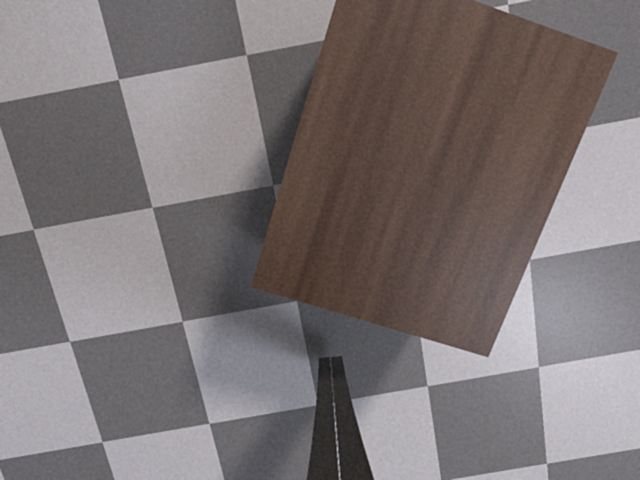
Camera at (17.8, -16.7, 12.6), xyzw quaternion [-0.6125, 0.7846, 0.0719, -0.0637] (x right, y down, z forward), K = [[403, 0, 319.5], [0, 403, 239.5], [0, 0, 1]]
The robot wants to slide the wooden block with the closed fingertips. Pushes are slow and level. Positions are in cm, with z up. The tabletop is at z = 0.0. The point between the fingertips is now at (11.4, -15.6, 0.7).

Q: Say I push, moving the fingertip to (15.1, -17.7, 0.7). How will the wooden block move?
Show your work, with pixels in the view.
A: The push goes from (330, 365) to (369, 241).
In the view, it goes mostly up.
The center of mass is at (404, 172). Projected to the push's height, it's at (393, 171).
The push's line passes through the center of mass.
Pushing up, through the center of mass, slides it with almost no turn.
Answer: It slides along with almost no turn.
